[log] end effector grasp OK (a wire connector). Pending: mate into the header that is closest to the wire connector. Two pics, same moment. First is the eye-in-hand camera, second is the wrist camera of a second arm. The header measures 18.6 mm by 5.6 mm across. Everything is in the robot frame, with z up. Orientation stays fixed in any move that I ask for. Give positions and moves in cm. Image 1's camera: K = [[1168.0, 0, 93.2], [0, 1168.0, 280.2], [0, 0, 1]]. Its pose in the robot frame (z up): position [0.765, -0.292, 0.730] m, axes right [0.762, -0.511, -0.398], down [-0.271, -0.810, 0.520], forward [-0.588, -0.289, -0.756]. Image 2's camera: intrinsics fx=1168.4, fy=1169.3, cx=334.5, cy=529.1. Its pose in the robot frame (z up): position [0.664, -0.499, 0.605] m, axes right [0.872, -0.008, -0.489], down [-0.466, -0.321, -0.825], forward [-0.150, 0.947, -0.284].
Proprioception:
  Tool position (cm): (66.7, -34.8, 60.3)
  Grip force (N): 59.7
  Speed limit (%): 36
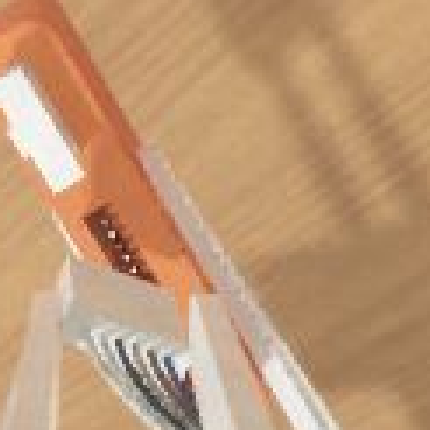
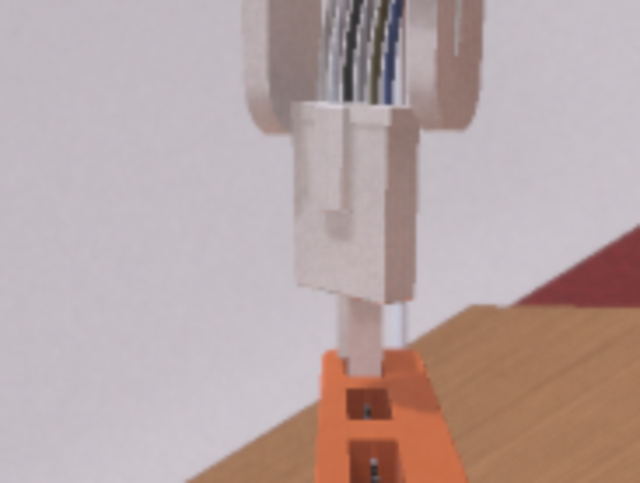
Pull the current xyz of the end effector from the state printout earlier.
(66.7, -34.8, 60.3)
